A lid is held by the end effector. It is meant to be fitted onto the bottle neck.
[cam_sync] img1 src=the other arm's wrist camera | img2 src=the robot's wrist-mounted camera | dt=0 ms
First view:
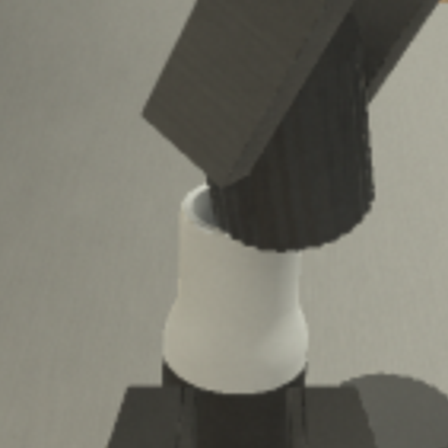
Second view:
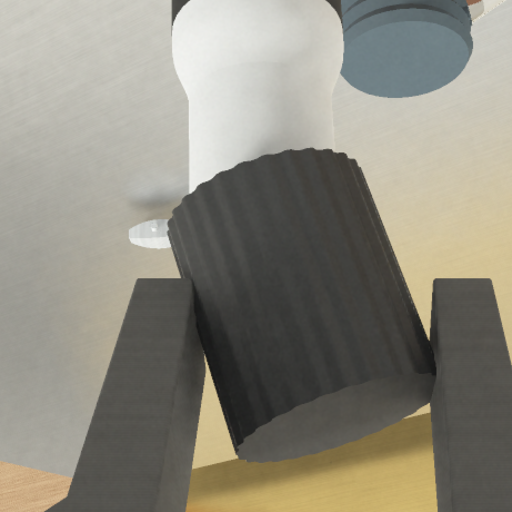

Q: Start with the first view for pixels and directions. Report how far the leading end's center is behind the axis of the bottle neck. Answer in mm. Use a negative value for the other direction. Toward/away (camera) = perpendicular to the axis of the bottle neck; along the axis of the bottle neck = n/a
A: -5.9

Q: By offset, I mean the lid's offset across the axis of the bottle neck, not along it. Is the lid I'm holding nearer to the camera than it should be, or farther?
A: It's nearer than it should be.

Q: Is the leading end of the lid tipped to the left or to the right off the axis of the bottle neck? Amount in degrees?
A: right, 9°

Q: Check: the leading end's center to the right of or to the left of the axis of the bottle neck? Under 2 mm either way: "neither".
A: right

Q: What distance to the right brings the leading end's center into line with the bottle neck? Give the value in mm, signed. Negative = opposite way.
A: -8.5

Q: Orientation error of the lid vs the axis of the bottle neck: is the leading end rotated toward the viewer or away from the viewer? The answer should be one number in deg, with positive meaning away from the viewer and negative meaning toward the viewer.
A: 12

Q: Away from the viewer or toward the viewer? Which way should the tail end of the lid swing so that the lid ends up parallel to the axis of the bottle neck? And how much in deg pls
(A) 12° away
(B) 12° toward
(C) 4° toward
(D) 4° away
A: A
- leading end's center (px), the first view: [292, 197]
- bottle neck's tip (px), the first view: [242, 206]
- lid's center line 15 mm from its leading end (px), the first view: [282, 125]
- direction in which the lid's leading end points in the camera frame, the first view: [0.13, 0.76, 0.63]
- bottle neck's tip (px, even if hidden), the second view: [264, 205]
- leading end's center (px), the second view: [266, 205]
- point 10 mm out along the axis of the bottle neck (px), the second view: [267, 268]
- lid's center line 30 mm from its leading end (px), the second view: [338, 410]
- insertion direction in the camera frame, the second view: [-0.07, -0.91, 0.40]
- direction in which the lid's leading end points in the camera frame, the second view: [-0.33, -0.88, 0.35]
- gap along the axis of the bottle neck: 5.5 mm
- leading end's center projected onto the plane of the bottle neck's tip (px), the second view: [264, 169]
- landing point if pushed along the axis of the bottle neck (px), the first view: [290, 226]
